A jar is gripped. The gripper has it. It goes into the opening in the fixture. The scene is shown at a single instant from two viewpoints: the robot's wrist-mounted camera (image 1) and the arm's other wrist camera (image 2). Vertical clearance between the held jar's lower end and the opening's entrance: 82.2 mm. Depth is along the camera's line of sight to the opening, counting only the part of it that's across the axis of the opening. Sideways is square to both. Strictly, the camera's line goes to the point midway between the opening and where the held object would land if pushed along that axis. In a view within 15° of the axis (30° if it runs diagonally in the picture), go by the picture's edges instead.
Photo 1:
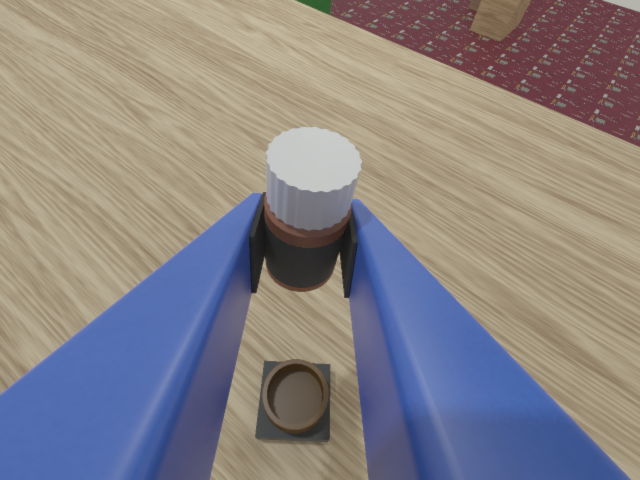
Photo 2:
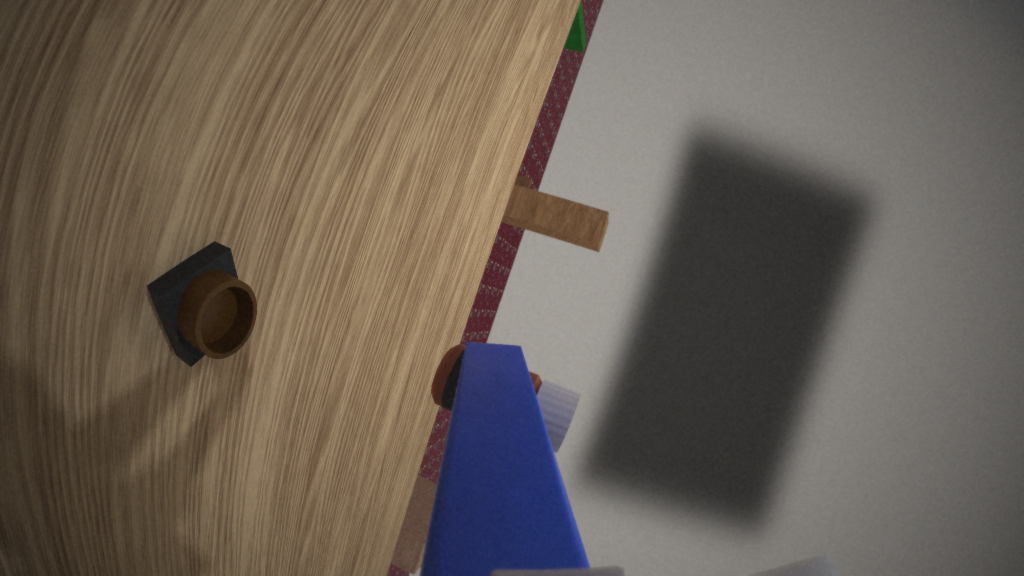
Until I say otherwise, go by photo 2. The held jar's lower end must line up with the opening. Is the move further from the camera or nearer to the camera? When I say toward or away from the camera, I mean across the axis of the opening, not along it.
Nearer
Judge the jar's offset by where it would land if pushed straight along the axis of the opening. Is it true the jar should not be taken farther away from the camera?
Yes
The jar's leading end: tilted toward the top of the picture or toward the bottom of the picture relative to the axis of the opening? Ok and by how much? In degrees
1.0° up
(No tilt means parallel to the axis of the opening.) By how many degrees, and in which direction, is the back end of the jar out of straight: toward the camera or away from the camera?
2.6°, away from the camera
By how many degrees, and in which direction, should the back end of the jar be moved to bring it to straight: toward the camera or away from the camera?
2.6°, toward the camera
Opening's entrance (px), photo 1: (295, 392)
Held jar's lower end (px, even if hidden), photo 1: (299, 264)
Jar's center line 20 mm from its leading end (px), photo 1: (305, 223)
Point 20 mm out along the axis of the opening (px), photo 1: (296, 382)
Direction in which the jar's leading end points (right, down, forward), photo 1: [-0.12, 0.57, 0.81]
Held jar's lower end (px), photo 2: (443, 371)
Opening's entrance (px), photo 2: (228, 320)
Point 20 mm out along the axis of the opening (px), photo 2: (262, 341)
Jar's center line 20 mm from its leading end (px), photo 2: (501, 396)
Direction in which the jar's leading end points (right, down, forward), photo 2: [-0.92, -0.34, 0.18]
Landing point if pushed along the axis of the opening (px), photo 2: (264, 290)
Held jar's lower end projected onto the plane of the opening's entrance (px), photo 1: (296, 349)
